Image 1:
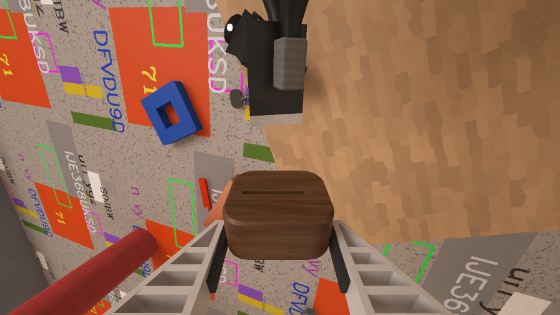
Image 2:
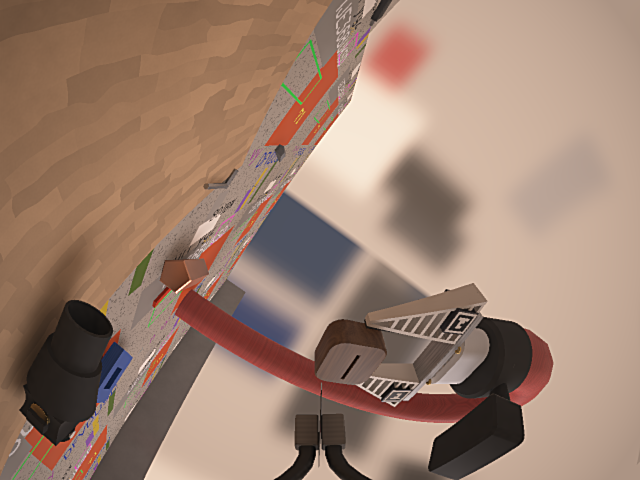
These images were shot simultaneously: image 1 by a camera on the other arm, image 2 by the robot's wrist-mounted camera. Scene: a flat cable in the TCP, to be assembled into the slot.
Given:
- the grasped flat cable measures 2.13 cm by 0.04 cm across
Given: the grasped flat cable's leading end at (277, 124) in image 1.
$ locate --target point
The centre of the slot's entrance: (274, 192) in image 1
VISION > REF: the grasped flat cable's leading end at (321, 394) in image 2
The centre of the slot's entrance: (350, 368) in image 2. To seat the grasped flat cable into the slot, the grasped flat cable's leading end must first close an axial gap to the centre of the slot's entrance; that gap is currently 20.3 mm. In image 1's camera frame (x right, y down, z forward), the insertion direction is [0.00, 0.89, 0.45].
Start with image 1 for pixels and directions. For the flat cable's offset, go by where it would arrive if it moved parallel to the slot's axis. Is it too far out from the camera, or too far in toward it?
Too far out from the camera, 16.7 mm.
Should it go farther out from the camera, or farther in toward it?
Farther in toward the camera, 16.7 mm.
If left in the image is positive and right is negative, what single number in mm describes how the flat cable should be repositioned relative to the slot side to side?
+1.4 mm
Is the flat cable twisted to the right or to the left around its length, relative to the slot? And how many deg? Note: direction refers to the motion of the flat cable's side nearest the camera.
right, 19 degrees
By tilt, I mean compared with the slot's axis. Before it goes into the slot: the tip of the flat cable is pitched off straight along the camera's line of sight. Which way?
Toward the lens
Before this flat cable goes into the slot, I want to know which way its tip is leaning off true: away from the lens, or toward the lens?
Toward the lens
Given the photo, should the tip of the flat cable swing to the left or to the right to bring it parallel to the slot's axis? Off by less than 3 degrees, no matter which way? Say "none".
none
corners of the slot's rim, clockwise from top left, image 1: (243, 190), (304, 190), (305, 193), (242, 193)
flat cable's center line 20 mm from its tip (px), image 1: (277, 68)
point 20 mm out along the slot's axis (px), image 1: (273, 140)
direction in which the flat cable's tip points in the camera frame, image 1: [0.00, 0.91, 0.41]
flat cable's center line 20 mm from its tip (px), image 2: (320, 432)
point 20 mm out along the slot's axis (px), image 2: (353, 399)
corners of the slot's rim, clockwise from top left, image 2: (357, 355), (360, 355), (343, 379), (340, 378)
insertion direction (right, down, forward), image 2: [-0.01, -0.46, 0.89]
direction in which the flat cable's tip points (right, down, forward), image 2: [0.04, -0.44, 0.90]
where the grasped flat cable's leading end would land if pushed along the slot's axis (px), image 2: (320, 361)
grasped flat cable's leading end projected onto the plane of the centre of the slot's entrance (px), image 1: (277, 169)
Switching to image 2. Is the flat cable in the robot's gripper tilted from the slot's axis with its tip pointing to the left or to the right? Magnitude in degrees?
right, 3 degrees
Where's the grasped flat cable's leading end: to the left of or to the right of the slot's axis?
left
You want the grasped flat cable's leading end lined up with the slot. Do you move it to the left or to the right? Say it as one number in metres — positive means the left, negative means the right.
-0.0150
